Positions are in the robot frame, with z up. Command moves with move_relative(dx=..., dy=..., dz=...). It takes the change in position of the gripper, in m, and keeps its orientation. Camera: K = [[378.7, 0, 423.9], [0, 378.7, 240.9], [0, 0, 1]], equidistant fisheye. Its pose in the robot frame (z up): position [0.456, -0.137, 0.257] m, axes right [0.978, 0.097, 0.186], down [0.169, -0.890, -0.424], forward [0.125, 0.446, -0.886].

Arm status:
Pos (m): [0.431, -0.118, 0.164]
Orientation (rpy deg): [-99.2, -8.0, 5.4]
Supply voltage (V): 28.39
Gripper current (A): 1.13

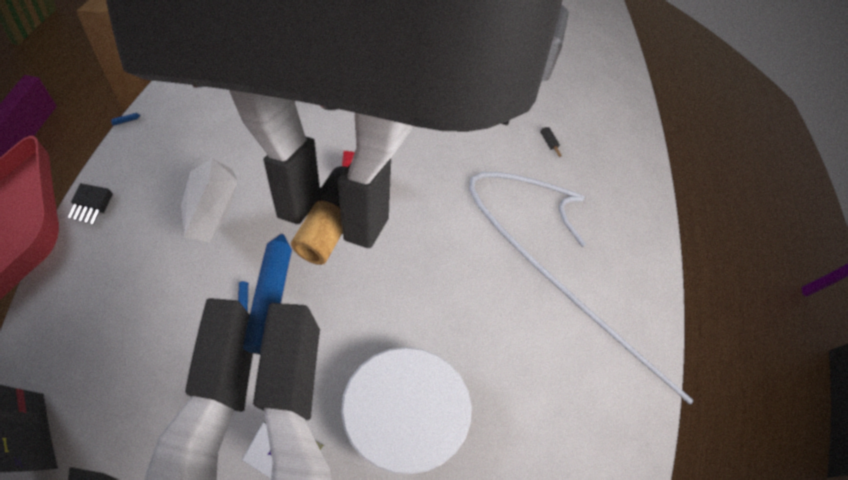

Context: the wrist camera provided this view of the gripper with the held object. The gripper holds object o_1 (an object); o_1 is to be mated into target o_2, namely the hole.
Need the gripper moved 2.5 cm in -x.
move_relative(dx=-0.025, dy=0.000, dz=0.000)

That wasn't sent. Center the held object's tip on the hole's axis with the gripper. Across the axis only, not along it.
move_relative(dx=0.006, dy=-0.002, dz=-0.009)
